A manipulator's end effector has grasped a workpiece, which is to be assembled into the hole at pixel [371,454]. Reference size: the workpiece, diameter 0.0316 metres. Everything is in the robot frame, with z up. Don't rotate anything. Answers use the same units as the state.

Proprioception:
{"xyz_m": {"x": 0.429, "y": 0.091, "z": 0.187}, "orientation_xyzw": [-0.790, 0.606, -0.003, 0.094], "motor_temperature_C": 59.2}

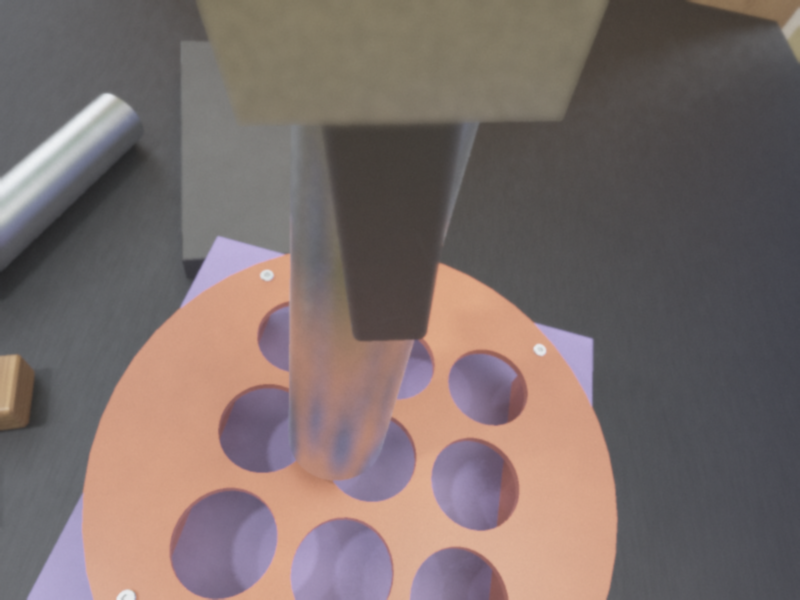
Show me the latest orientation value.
[-0.790, 0.606, -0.003, 0.094]

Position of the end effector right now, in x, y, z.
{"x": 0.429, "y": 0.091, "z": 0.187}
